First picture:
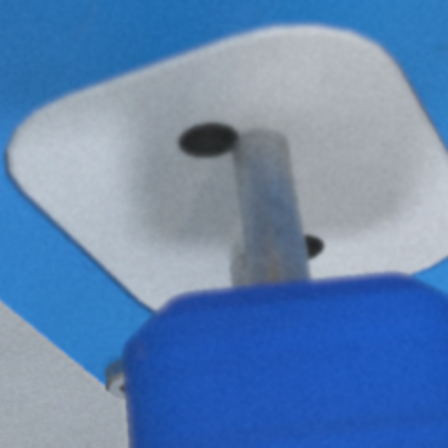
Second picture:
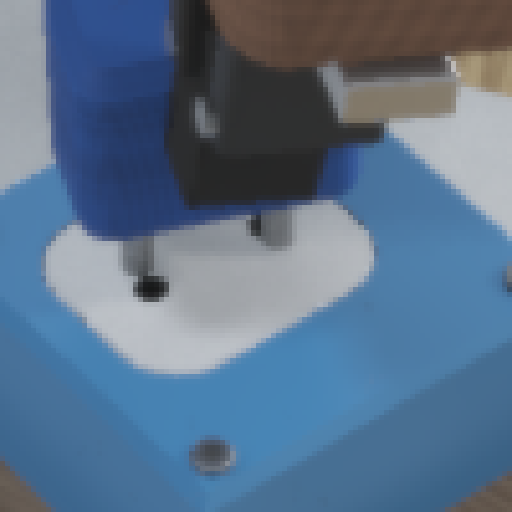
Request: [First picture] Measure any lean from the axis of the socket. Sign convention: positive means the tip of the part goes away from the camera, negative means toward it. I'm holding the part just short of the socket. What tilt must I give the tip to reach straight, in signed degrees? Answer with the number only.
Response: 2
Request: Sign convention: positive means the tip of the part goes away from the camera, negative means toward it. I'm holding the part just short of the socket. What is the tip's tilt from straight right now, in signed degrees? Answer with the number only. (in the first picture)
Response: -2
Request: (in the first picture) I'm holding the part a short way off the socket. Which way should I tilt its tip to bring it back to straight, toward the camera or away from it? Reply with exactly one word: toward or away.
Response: away
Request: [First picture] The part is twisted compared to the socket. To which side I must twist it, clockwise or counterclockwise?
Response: Counterclockwise
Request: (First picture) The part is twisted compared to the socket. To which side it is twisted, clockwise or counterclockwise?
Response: Clockwise
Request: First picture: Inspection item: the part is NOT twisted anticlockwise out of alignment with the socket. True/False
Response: True
